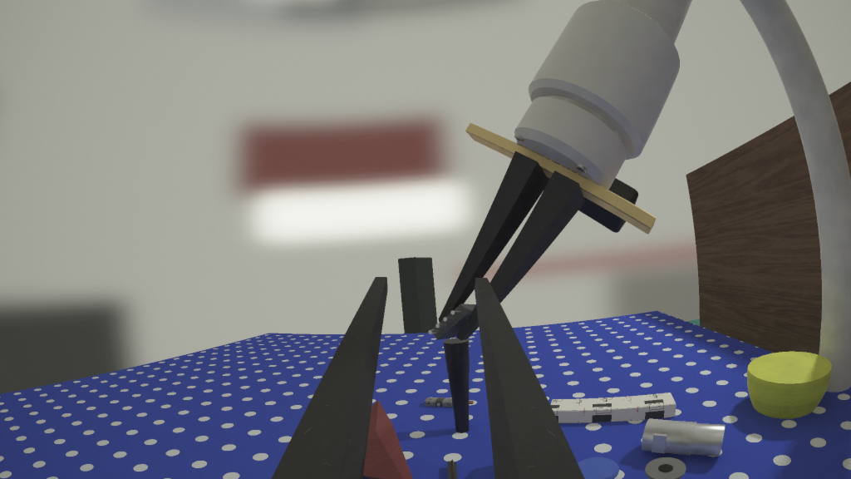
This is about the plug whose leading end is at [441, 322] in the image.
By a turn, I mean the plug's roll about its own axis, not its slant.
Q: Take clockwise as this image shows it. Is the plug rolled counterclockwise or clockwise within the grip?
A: Clockwise
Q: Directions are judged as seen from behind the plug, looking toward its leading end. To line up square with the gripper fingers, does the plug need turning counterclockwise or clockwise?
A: Clockwise
